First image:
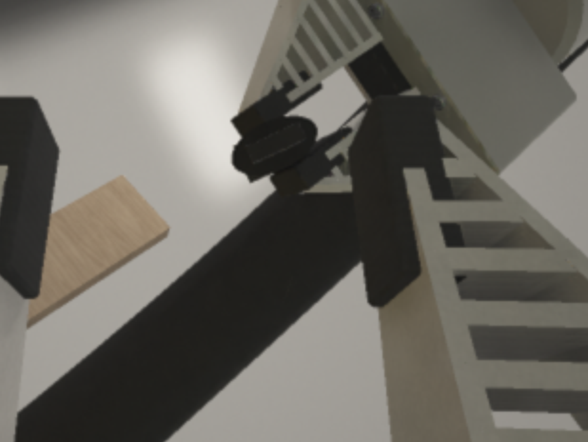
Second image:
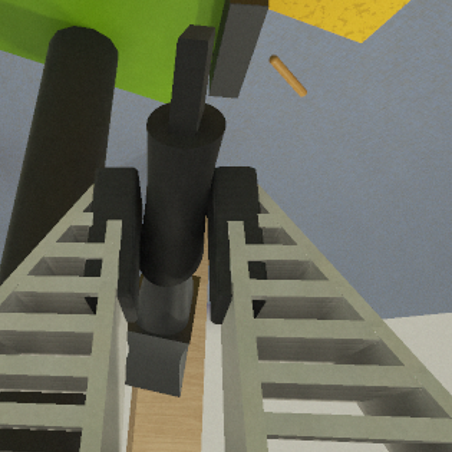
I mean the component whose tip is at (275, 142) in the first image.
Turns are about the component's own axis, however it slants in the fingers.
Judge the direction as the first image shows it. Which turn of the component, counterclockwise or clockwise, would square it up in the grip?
Counterclockwise
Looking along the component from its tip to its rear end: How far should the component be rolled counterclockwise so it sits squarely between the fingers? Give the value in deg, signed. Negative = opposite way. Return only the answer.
9
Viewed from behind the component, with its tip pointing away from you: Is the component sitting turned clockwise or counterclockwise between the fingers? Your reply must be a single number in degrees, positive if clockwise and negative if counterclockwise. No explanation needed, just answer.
-9
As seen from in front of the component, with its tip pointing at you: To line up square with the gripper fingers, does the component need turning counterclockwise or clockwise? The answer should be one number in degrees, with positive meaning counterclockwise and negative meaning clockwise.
9
